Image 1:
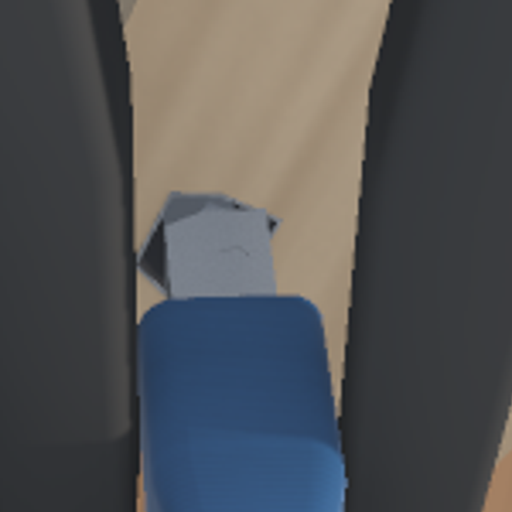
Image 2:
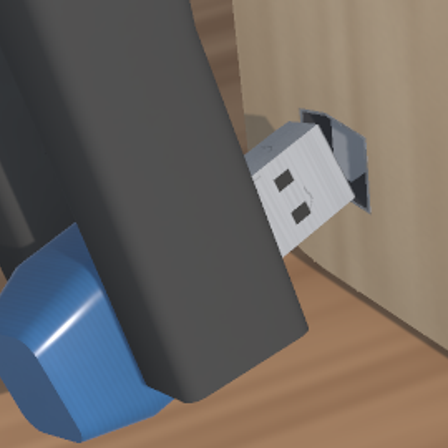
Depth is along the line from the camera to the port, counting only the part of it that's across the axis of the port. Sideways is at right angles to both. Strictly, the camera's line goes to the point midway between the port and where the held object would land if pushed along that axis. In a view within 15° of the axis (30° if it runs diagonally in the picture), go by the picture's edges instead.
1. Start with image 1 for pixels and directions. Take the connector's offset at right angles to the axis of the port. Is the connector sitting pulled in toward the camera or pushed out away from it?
Pulled in toward the camera, 1.2 mm.
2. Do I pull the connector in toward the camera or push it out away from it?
Push it out away from the camera, 1.2 mm.
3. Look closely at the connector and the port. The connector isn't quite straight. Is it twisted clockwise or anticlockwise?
anticlockwise
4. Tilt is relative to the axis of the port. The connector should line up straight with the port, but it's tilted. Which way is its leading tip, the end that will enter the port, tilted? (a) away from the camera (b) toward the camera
b
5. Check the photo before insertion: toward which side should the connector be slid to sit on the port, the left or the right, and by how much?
The left, 0.8 mm
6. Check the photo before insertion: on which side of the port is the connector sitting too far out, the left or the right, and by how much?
The right, 0.8 mm
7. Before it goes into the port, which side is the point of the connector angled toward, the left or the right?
It's angled toward the right.
